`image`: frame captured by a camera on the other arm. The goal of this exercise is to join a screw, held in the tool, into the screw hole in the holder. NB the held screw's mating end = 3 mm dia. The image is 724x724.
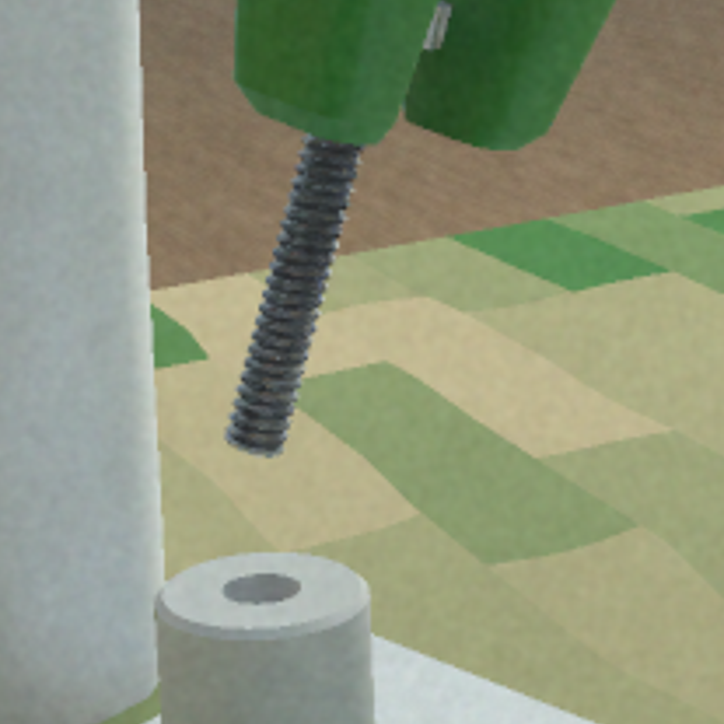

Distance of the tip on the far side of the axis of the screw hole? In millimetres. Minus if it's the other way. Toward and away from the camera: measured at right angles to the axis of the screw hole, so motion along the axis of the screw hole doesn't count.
0.0
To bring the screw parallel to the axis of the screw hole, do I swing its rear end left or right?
left
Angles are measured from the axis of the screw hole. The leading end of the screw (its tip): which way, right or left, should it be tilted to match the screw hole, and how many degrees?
Right, 17°
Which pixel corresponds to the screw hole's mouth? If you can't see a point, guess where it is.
(261, 588)
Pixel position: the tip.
(253, 446)
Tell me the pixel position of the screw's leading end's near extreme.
(253, 456)
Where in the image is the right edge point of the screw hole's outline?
(301, 586)
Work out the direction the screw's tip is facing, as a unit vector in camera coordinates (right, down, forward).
[-0.25, 0.95, 0.18]
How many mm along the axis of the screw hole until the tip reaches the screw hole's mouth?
7.1 mm
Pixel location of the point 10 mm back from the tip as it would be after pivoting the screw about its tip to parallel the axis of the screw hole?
(242, 237)
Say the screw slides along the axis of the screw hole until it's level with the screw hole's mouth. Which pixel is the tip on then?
(260, 588)
